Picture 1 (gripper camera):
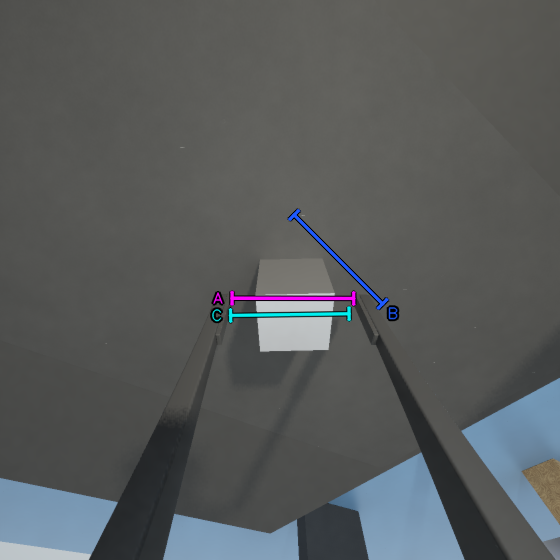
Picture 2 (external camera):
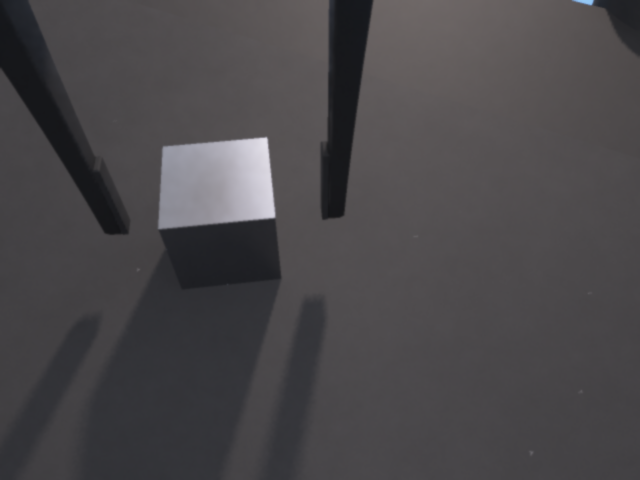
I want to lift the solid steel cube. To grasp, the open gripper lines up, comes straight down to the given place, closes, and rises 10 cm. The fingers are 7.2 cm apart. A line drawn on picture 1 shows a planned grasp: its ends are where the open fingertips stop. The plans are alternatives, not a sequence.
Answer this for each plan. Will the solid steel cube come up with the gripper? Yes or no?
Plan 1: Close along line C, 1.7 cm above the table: Yes
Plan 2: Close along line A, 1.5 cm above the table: Yes
